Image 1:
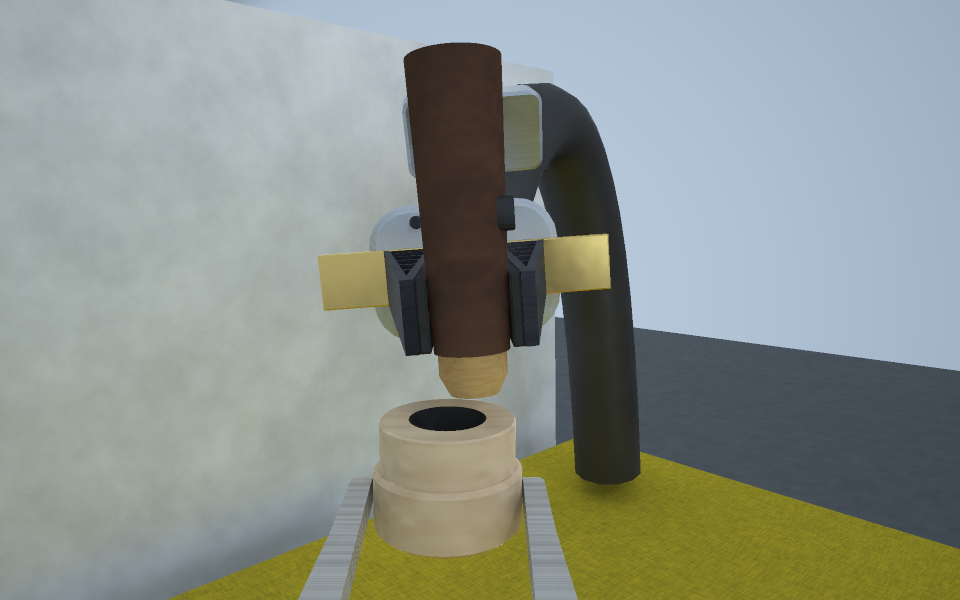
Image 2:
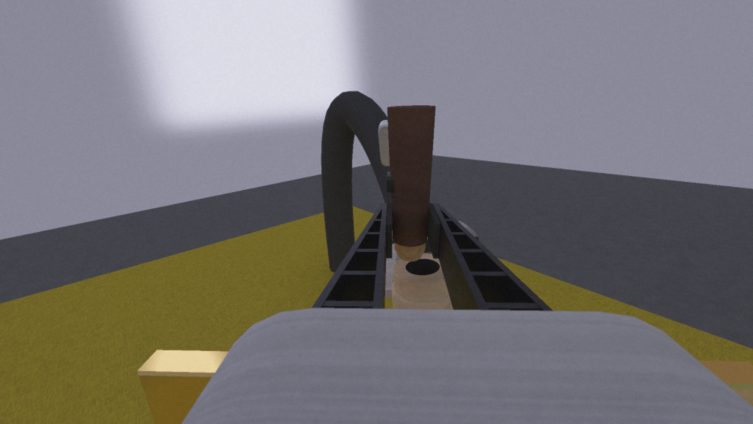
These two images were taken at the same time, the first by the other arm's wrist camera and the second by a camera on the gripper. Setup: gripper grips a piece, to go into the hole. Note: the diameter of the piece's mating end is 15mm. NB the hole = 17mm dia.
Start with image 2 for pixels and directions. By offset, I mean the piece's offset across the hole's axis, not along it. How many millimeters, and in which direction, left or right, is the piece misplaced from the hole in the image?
6.0 mm, left

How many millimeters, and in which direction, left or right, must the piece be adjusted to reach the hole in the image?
6.0 mm, right

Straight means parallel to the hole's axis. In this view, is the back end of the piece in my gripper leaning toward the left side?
No

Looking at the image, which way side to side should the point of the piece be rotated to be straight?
Right

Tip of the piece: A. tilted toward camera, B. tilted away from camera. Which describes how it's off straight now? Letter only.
B

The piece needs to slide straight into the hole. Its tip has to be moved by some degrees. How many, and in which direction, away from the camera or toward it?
2 degrees, toward the camera.
